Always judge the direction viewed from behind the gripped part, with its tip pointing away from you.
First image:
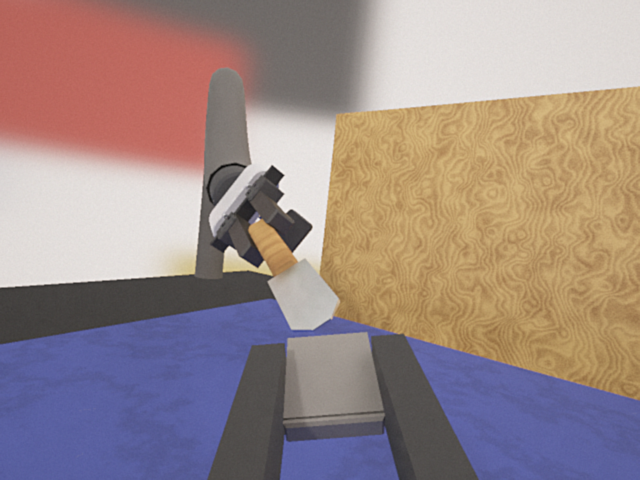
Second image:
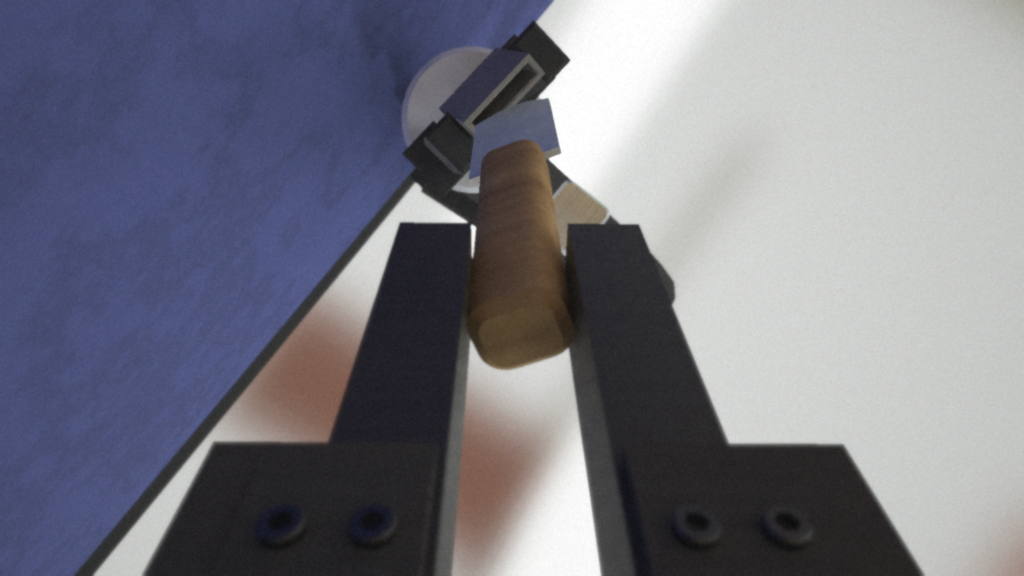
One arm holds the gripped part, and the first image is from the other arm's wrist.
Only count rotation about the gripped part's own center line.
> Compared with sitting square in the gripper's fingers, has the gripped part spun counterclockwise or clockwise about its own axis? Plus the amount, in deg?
Counterclockwise, 21.6 degrees
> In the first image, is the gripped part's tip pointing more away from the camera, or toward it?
Toward
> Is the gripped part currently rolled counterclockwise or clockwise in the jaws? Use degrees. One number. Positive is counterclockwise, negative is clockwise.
21.6
